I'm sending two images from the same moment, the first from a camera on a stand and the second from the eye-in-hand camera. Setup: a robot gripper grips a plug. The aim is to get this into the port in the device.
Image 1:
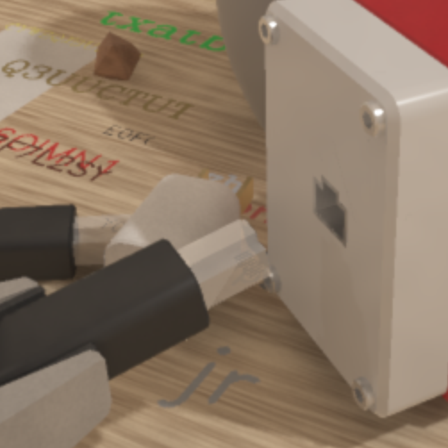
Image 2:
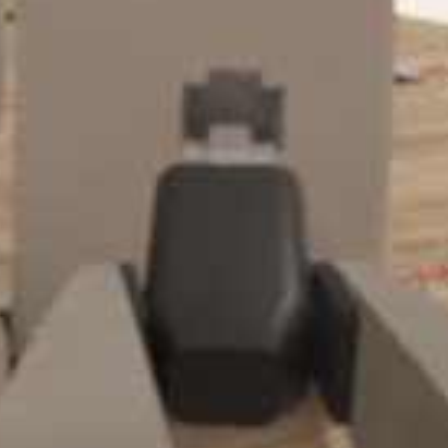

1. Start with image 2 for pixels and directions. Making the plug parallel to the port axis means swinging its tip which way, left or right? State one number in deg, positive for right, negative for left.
1
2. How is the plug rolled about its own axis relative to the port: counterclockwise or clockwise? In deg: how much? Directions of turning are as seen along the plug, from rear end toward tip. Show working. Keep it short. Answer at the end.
Across its tip, its midline runs from [183, 164] to [274, 166]
Matched to the port, that would run from [183, 164] to [274, 166]
So it's rolled about 0°
Answer: 0 degrees
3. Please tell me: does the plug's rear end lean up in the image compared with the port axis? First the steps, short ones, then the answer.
Tip at [228, 165]
50 mm back along its center line: [225, 366]
If it were straight, that would be at [219, 275]
The difference has a component of 93.9 px down in the image
At about 9.69 px/mm, that's 93.9 / 9.69 = 9.7 mm
Its rear end leans asin(9.7 / 50) = 11° that way, so its tip points up in the image
Answer: no
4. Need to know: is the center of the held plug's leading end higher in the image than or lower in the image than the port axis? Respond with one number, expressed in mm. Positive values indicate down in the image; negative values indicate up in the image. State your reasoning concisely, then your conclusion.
Tip at [228, 165], port at [233, 118]
Gap along the axis ≈ 16.6 mm
Pushed straight in, it lands at [231, 139]
Its miss has a component of 21.9 px down in the image
Scale that way ≈ 7.13 px/mm
Offset = 21.9 / 7.13 = 3.1 mm
Answer: 3.1
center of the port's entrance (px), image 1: [329, 211]
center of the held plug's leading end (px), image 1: [255, 246]
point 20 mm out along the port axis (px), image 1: [240, 238]
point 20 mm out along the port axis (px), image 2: [230, 147]
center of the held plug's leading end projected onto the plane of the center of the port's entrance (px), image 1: [329, 223]
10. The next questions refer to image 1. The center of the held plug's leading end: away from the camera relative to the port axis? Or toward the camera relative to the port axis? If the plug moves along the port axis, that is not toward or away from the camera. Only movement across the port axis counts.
away
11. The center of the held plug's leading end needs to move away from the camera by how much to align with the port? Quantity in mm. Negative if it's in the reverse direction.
-2.1
